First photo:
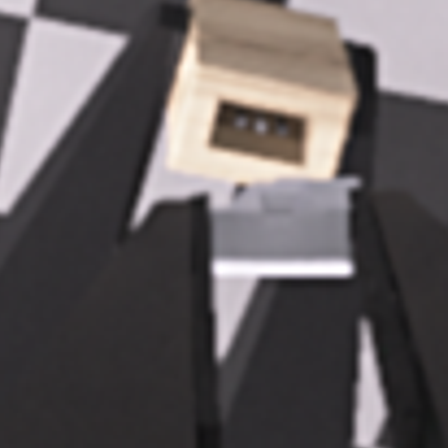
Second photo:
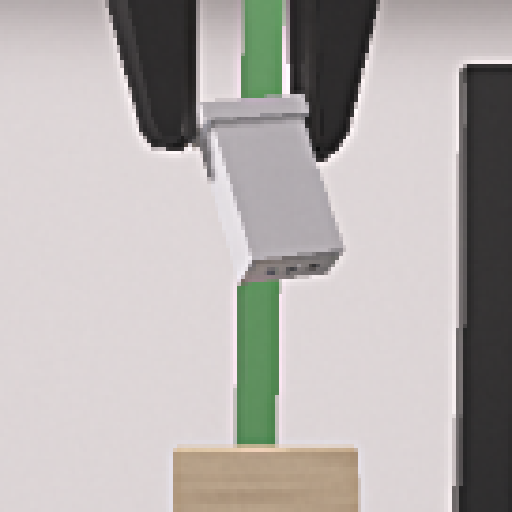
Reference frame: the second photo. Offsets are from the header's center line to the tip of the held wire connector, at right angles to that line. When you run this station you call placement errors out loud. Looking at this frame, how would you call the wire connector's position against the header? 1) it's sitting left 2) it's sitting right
2

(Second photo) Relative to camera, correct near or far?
Near

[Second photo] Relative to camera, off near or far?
Far

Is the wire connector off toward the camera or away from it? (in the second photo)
away

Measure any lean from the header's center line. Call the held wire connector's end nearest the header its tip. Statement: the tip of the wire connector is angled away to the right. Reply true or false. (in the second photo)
true

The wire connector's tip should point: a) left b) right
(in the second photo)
a

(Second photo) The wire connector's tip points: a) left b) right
b

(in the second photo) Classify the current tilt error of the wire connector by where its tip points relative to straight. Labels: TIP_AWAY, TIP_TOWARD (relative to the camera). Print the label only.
TIP_TOWARD
